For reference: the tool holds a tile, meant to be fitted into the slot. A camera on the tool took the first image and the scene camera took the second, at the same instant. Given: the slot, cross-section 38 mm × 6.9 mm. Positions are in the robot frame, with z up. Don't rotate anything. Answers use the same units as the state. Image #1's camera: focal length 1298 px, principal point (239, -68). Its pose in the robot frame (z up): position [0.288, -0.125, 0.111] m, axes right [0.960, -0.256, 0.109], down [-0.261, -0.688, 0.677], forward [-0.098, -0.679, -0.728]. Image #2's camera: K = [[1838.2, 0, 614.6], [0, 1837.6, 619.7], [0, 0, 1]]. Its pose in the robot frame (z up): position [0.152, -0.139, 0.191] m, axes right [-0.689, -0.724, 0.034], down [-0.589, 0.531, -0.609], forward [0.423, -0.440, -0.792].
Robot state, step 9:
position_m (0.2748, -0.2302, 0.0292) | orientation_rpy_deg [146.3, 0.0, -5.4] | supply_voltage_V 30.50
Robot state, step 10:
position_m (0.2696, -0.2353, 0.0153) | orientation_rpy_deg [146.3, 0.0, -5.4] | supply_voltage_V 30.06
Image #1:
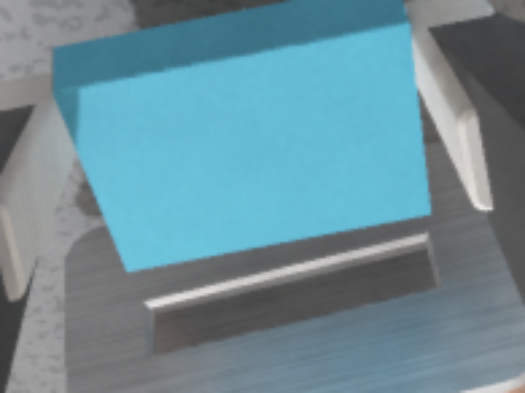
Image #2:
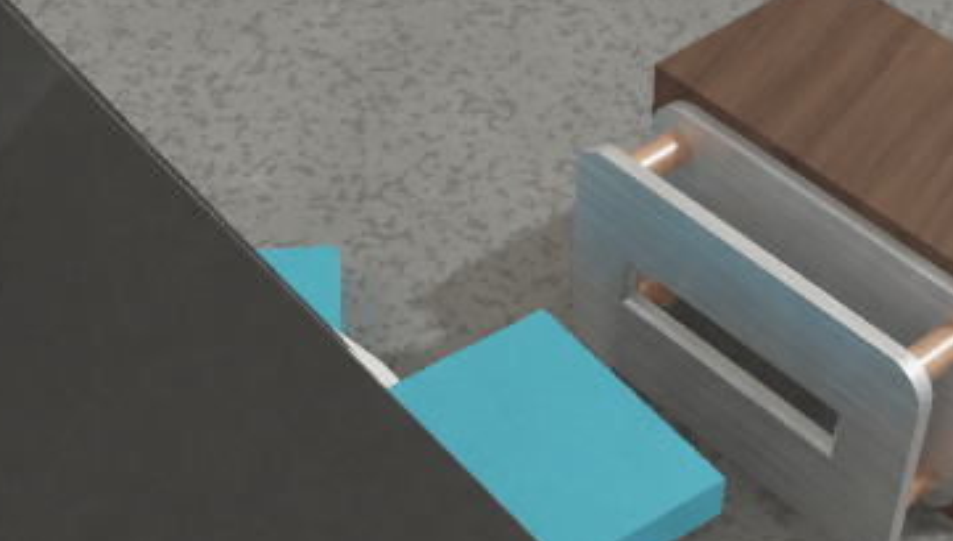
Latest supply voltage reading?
30.06 V
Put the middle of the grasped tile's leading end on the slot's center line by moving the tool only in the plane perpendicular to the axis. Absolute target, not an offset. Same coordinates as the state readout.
(0.2675, -0.2353, 0.0163)
